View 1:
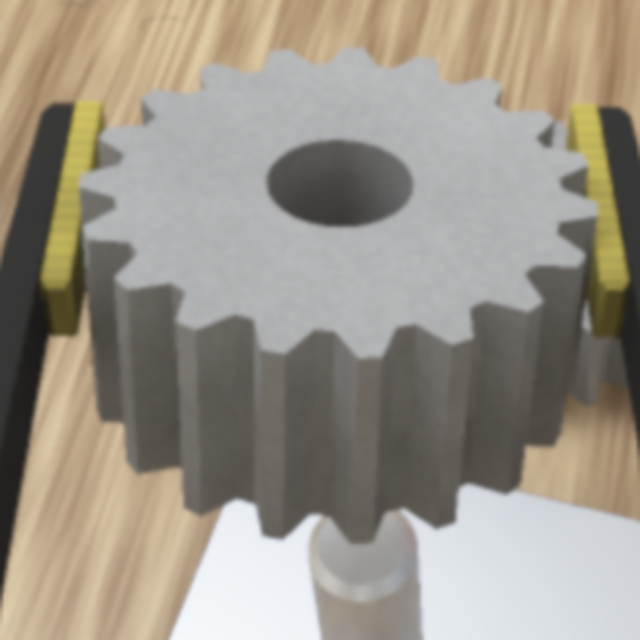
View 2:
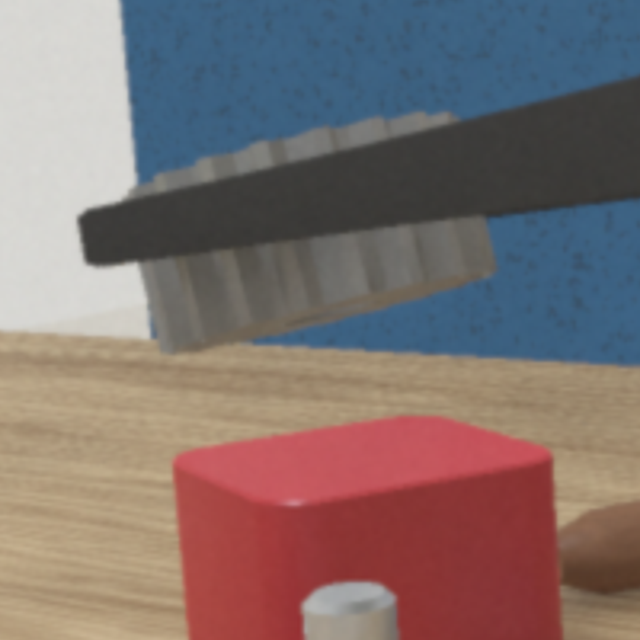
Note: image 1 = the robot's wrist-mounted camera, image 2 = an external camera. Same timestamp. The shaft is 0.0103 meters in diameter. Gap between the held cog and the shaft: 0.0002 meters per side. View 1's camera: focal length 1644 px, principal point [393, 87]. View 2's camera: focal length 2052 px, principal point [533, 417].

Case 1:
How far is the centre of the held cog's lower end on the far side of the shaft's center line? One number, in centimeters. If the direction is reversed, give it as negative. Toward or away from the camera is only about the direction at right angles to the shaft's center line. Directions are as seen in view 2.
-0.1
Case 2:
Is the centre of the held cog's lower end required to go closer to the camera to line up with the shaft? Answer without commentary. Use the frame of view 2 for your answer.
no
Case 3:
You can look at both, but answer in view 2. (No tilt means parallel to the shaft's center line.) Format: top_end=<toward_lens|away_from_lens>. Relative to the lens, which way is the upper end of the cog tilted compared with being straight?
top_end=away_from_lens
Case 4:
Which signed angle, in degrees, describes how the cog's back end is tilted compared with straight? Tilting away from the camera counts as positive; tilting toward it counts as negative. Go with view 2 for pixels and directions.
+11°
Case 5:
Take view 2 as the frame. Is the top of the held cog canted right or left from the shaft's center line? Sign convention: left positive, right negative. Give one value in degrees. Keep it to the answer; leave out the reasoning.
+10
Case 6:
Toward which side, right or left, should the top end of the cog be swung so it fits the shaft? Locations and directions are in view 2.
right
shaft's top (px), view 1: [362, 543]
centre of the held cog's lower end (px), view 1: [334, 359]
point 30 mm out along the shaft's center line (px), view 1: [342, 360]
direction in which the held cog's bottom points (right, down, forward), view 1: [-0.04, 0.84, 0.54]
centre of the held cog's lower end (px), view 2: [330, 313]
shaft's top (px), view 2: [348, 592]
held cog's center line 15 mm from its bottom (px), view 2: [296, 178]
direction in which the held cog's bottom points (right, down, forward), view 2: [0.25, 0.97, 0.02]
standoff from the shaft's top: 3.1 cm
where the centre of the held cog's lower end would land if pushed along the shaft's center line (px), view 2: [352, 594]
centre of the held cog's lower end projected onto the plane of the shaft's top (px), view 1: [356, 551]
